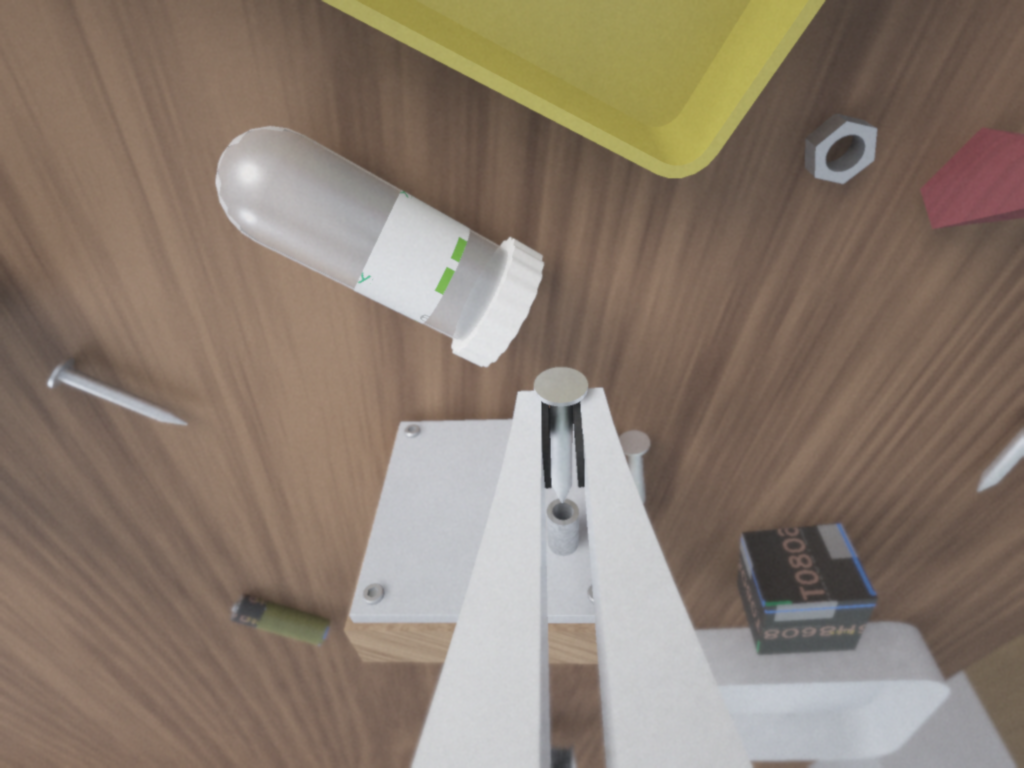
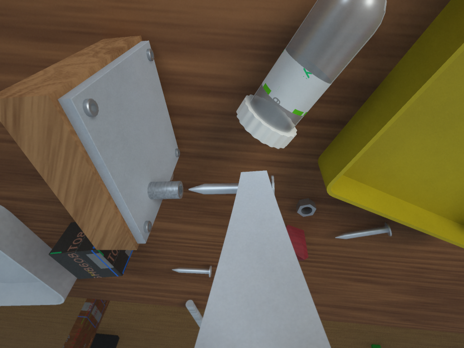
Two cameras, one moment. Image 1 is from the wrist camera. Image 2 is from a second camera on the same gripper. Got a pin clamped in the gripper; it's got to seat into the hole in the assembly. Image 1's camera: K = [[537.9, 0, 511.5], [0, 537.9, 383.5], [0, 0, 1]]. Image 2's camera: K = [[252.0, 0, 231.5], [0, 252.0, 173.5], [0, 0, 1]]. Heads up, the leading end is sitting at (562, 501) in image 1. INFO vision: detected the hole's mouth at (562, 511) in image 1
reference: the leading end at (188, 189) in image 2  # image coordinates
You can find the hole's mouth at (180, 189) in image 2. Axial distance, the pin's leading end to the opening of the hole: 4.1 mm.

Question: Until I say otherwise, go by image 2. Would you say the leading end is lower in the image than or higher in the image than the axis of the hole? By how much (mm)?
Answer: Higher, 0.1 mm
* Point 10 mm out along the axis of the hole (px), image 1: (562, 488)
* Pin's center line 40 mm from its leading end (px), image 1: (560, 389)
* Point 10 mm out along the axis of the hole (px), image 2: (200, 189)
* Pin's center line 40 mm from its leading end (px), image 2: (270, 187)
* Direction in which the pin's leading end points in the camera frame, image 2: [-0.99, 0.03, 0.11]
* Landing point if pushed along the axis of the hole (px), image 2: (180, 189)
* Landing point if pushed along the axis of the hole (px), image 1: (562, 511)
